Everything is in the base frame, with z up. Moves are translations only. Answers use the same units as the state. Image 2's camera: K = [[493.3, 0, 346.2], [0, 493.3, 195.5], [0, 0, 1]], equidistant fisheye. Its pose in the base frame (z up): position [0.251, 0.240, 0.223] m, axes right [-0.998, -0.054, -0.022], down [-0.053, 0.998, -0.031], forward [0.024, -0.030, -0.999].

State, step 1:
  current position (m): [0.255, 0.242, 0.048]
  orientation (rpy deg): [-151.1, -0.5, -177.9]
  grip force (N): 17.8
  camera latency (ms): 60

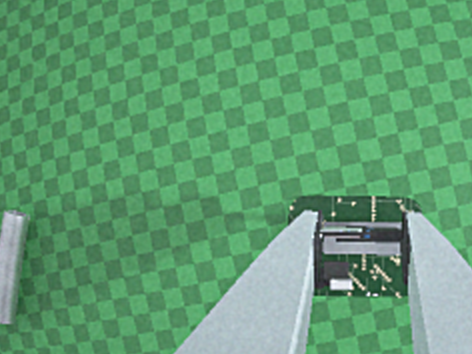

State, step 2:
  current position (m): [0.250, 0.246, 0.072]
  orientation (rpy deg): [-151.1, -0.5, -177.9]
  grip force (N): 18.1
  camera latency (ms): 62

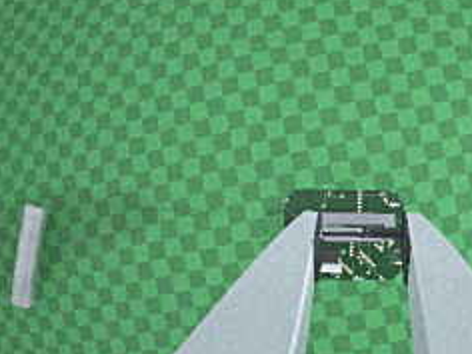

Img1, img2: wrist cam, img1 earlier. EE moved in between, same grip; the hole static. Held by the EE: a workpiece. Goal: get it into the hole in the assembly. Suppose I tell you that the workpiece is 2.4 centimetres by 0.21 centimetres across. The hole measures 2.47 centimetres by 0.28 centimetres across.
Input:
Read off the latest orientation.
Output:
[-151.1, -0.5, -177.9]
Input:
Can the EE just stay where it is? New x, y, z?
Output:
[0.250, 0.246, 0.072]
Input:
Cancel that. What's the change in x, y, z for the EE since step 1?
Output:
[-0.005, 0.004, 0.024]
